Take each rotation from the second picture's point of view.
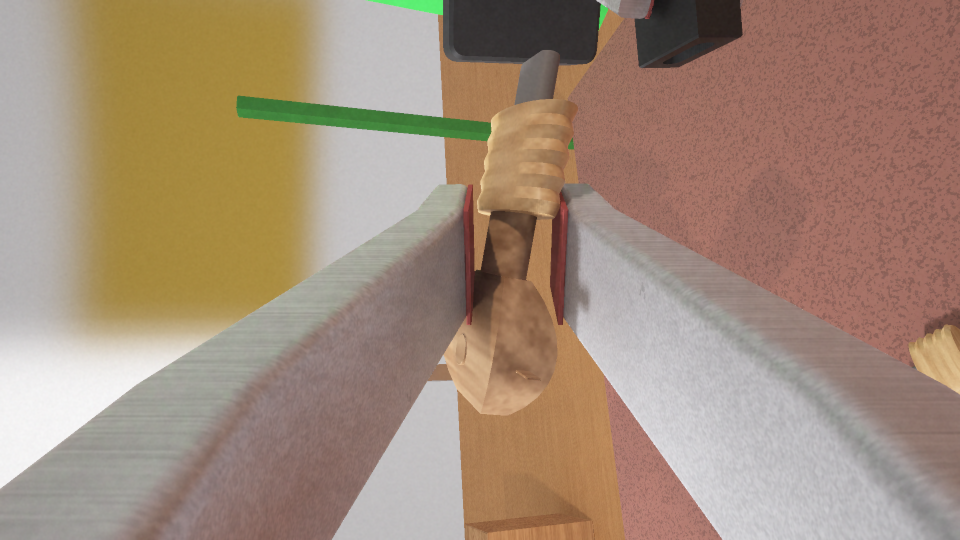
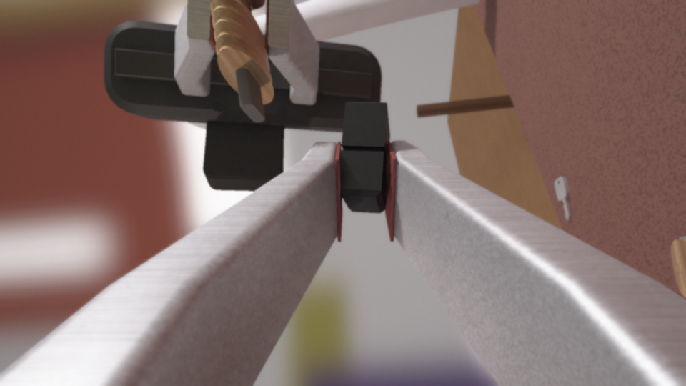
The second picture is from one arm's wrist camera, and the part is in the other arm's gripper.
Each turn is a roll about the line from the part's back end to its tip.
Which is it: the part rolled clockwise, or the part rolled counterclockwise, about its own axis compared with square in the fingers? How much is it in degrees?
20° counterclockwise

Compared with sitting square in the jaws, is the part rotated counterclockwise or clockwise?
Counterclockwise
